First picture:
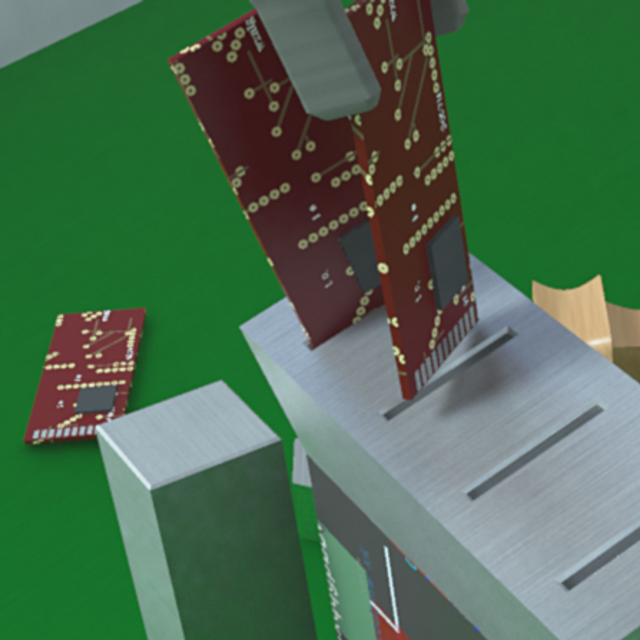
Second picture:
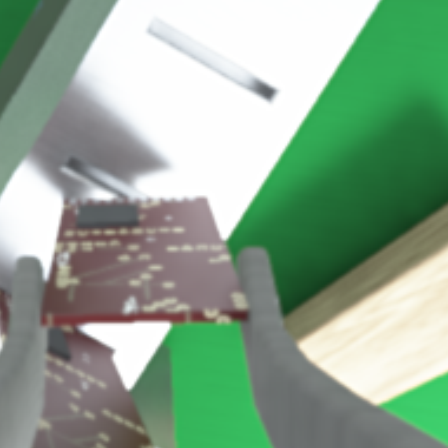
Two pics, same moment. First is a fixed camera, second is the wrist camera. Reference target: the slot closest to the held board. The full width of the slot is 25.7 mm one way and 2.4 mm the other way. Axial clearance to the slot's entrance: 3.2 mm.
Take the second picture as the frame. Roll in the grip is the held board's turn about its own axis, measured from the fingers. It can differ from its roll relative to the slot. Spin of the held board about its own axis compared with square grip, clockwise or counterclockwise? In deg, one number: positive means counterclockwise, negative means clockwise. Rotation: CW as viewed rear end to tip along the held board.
0.0
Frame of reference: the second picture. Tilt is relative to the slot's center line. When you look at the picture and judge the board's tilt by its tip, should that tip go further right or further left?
The tip should go further left.
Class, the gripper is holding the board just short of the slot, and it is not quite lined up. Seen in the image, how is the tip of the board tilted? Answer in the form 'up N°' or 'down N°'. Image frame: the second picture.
down 5.8°
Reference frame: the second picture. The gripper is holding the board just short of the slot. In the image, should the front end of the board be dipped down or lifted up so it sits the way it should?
up
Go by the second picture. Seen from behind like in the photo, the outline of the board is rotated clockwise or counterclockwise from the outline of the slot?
counterclockwise
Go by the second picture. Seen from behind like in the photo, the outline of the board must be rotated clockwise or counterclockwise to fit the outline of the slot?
clockwise
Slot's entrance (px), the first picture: (447, 373)
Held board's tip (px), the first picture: (442, 359)
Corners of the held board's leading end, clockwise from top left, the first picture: (470, 320), (479, 321), (411, 401), (402, 400)
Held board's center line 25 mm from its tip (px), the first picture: (419, 226)
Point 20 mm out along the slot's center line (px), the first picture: (407, 282)
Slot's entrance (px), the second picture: (130, 196)
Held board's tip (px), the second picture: (134, 201)
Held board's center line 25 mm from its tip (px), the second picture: (137, 236)
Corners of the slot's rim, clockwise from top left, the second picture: (71, 156), (194, 223), (187, 234), (64, 168)
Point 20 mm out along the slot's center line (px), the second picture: (156, 235)
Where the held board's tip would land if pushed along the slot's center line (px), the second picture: (130, 195)
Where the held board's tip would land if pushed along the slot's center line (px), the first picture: (448, 373)
